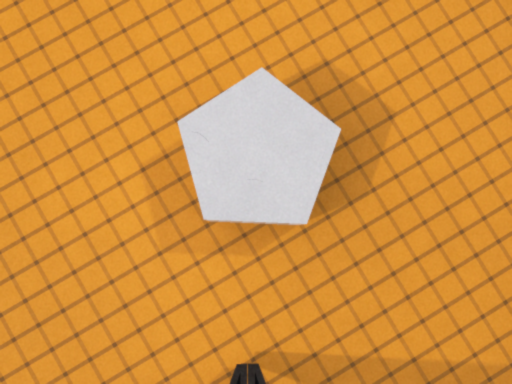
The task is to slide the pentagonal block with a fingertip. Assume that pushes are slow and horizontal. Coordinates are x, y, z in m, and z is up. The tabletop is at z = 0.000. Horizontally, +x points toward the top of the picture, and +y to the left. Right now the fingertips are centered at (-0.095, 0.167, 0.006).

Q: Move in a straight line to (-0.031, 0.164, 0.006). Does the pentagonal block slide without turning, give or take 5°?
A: Yes

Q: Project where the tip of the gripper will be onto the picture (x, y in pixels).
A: (256, 177)

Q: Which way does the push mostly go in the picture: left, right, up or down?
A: up

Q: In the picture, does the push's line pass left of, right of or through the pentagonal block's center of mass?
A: Through it

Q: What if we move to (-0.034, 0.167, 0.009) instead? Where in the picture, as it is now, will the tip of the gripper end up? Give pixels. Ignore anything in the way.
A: (247, 187)
